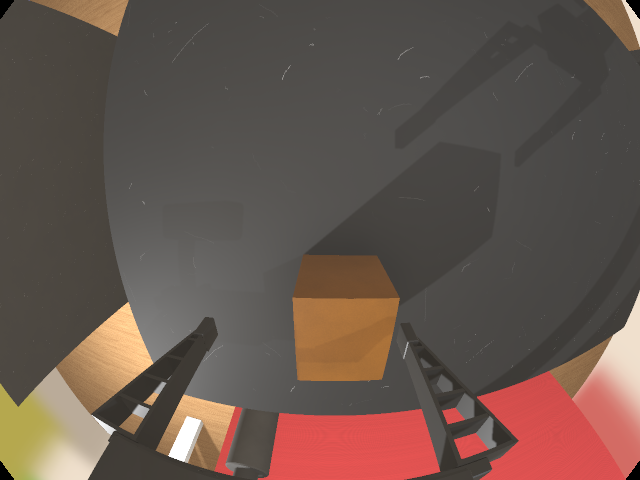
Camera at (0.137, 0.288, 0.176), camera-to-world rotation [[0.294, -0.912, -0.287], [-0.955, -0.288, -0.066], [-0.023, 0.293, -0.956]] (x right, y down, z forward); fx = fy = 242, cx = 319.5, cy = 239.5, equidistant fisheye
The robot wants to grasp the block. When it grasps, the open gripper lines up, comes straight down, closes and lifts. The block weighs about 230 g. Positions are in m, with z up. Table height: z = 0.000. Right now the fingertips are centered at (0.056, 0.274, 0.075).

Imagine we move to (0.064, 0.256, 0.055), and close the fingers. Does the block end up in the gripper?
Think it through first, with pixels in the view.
Open fingertips: (258, 306) and (420, 306)
Their height above the table: 0.055 m
Way in: clear.
The fingers overlap it by 0.010 m from their tips.
Width at the pads: 0.057 m
Once gripped, the pads press on it head-on.
Weight: about 230 g
Center of mass: (340, 315), 0.021 m horizontally from the middle of where it's gripped
The pads can hold that.
Answer: Yes

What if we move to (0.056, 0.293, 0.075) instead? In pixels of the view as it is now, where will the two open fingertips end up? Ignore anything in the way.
(187, 313) and (366, 324)

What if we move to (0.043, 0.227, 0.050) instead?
(295, 339) and (437, 334)

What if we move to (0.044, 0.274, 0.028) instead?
(239, 299) and (374, 303)

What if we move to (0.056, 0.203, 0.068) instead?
(337, 352) and (480, 338)
